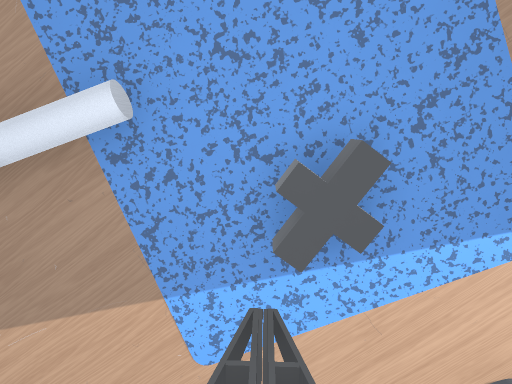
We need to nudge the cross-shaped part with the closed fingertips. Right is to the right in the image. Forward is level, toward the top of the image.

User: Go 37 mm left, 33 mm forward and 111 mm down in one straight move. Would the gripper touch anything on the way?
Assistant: No
